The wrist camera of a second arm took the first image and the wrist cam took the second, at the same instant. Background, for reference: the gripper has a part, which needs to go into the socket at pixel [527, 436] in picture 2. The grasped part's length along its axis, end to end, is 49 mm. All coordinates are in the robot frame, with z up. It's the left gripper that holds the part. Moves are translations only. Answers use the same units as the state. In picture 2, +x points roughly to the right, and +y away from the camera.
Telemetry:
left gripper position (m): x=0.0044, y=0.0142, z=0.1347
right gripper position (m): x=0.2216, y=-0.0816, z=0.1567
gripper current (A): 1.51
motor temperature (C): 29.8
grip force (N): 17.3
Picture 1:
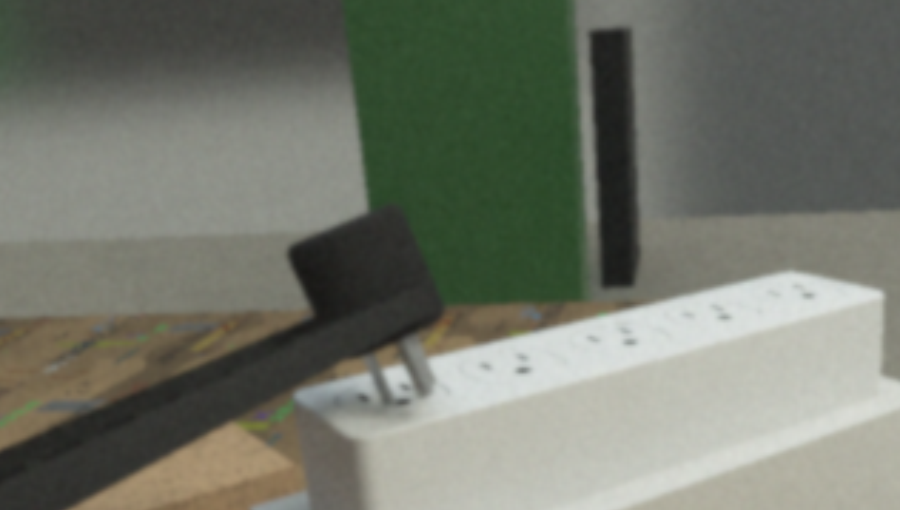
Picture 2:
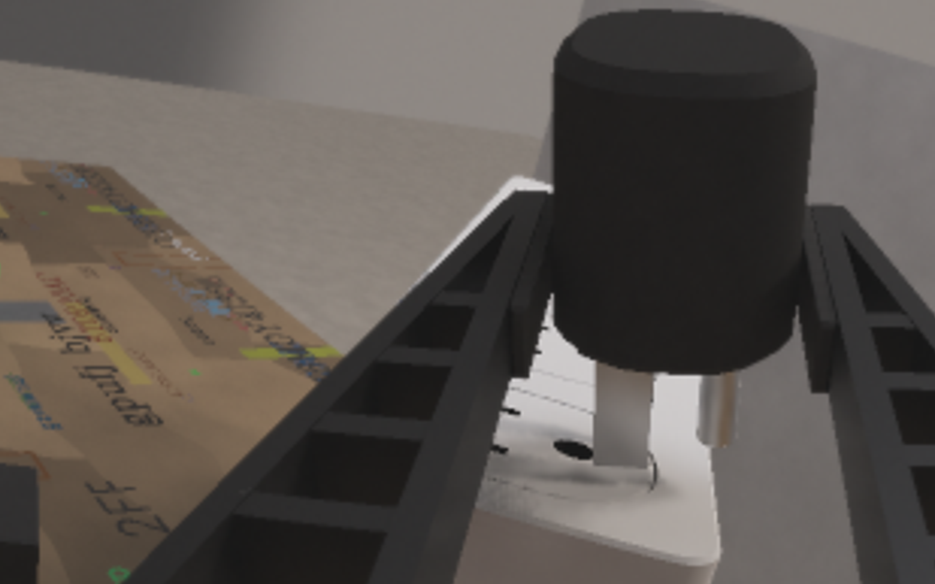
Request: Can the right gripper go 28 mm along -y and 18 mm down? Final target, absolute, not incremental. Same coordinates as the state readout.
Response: x=0.2216, y=-0.1096, z=0.1387
